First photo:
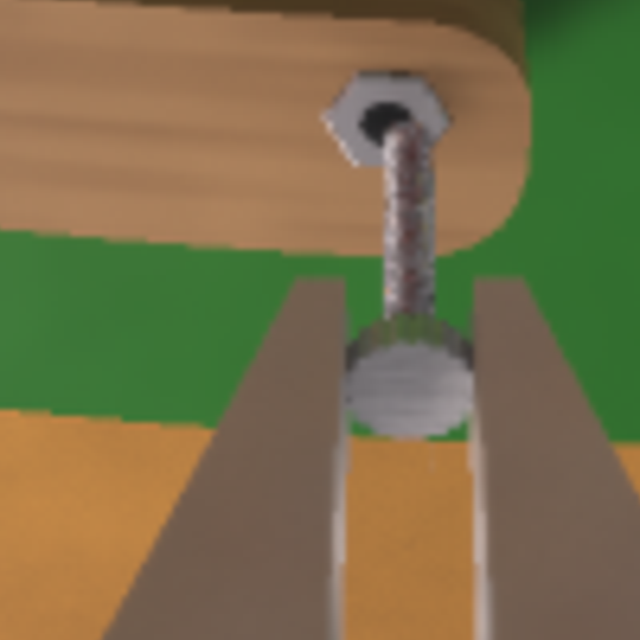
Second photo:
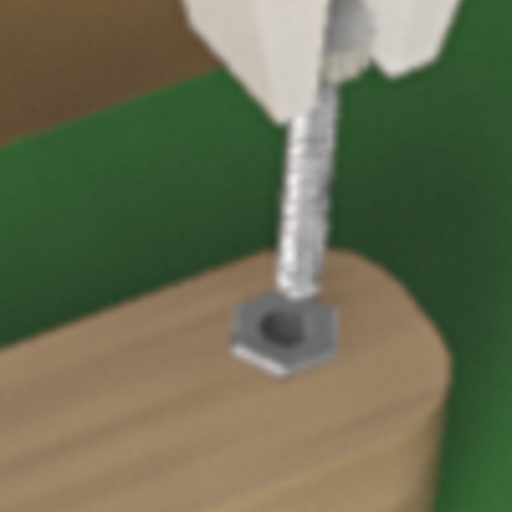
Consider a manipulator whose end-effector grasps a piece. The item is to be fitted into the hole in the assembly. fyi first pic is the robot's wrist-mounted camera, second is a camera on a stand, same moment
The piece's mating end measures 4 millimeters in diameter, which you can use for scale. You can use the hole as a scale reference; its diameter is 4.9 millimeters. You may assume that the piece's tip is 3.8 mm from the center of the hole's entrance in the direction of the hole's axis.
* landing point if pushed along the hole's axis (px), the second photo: (296, 312)
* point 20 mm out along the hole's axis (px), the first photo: (385, 261)
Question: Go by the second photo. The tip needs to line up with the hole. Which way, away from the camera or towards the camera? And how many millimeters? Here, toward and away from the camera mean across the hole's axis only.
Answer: 2.1 mm towards
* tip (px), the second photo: (298, 284)
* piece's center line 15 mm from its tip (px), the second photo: (308, 168)
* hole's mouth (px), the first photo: (387, 124)
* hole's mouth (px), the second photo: (285, 327)
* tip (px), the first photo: (410, 137)
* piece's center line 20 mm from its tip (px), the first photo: (410, 279)
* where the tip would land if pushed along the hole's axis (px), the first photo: (410, 113)
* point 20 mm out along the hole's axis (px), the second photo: (297, 174)
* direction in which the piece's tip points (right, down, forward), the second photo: [-0.01, 0.62, 0.78]
